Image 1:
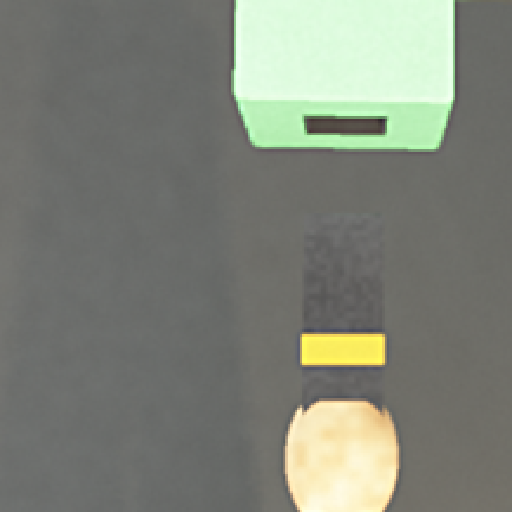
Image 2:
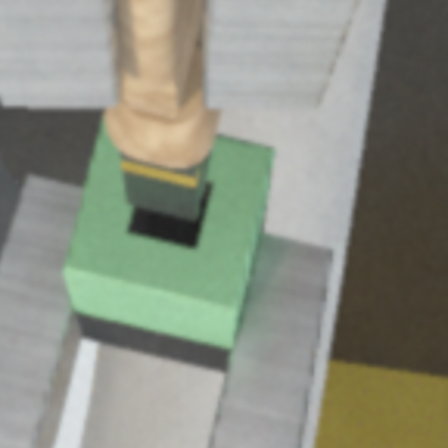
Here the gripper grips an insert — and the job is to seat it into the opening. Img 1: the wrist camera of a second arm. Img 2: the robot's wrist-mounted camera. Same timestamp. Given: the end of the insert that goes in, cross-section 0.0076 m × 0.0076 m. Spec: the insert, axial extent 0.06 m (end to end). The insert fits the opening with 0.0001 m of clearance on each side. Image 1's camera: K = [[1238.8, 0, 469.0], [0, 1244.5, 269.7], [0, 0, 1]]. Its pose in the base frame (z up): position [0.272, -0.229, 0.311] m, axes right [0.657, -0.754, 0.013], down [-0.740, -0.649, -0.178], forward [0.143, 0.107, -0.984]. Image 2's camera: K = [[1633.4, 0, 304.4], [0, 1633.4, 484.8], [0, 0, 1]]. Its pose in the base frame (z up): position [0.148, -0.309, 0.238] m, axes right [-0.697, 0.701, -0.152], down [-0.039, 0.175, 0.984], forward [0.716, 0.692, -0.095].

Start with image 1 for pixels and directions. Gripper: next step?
It's lined up and straight, so slide it straight in.
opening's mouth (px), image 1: (345, 126)
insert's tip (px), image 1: (344, 219)
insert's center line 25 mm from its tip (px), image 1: (342, 477)
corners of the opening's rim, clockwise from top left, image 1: (304, 115), (385, 117), (383, 135), (307, 134)
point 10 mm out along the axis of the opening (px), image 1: (344, 225)
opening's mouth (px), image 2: (170, 207)
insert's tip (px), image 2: (169, 180)
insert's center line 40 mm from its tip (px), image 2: (162, 25)
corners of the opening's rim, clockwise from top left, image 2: (145, 167), (212, 183), (195, 248), (128, 231)
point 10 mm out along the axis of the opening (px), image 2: (169, 179)
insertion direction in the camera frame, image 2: [-0.07, 0.14, 0.99]
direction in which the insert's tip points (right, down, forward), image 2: [-0.07, 0.14, 0.99]
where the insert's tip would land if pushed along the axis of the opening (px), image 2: (170, 206)
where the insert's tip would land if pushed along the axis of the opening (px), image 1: (345, 126)
